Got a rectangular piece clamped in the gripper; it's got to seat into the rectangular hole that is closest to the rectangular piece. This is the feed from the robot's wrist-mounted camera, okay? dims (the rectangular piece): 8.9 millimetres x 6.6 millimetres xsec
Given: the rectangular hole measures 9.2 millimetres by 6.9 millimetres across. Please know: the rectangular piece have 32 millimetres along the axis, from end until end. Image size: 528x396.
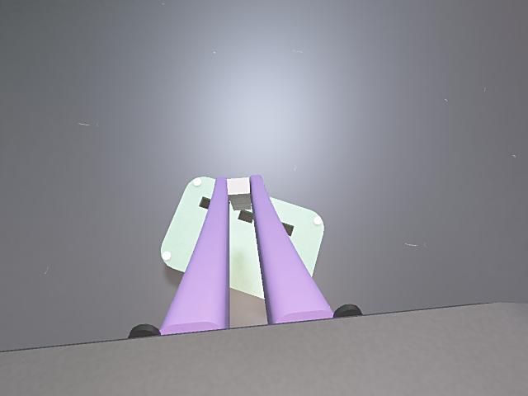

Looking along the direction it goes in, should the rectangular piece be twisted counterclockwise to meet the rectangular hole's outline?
No.
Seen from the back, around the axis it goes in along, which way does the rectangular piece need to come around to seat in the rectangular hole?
Clockwise
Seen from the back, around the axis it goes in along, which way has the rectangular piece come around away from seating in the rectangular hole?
Counterclockwise
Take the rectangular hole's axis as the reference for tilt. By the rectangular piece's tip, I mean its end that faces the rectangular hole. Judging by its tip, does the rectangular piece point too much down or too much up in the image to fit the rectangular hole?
up
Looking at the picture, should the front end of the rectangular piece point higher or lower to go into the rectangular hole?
lower
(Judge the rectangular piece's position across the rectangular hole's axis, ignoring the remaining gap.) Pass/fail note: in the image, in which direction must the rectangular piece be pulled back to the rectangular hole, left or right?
Right
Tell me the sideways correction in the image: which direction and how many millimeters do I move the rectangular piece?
Right, 2.1 mm
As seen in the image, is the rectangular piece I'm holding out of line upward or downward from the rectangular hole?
downward
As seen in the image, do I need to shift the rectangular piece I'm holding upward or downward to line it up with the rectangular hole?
upward
